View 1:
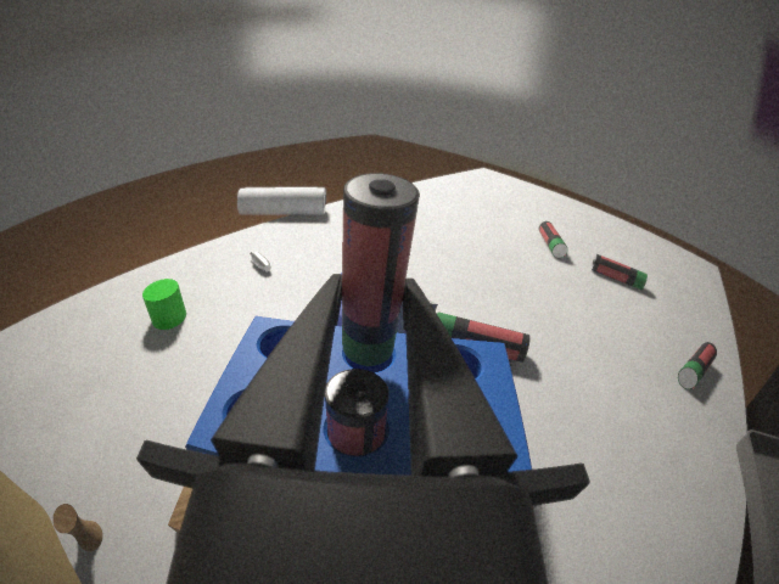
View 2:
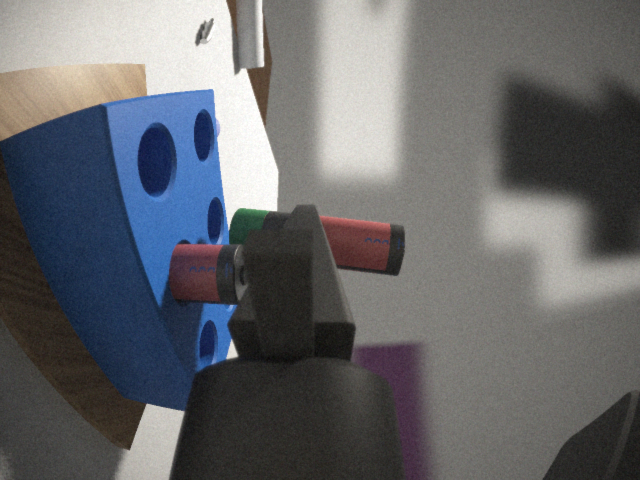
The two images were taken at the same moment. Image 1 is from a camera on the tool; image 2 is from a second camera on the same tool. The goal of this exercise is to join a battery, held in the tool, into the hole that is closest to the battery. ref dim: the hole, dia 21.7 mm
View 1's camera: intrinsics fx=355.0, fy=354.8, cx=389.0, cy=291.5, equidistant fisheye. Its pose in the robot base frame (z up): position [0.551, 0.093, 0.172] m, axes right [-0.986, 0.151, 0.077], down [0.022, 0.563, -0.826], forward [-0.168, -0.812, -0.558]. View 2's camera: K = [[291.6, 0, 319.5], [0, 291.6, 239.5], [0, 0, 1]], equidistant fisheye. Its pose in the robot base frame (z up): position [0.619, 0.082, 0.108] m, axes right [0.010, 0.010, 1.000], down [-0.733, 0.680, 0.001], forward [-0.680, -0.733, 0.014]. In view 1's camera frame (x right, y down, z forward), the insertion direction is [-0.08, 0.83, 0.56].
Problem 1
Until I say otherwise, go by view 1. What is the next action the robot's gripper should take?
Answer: Swing the battery's rear end 10° away from the camera, pivoting on its leading end. Move the battery 0.6 mm right and 8.9 mm away from the camera. Then slide it straight in.
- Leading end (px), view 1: (368, 345)
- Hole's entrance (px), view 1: (369, 353)
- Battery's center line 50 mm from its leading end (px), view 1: (376, 246)
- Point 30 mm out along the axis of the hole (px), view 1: (372, 299)
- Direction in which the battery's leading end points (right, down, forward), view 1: [-0.09, 0.71, 0.70]
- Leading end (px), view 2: (238, 231)
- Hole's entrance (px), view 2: (216, 222)
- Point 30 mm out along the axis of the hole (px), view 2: (278, 221)
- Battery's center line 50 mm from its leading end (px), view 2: (352, 245)
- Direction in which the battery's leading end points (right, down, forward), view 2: [-0.99, -0.12, 0.12]
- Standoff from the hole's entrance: 13.2 mm
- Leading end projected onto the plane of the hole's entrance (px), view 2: (210, 231)
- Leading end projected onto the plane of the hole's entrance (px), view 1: (367, 367)
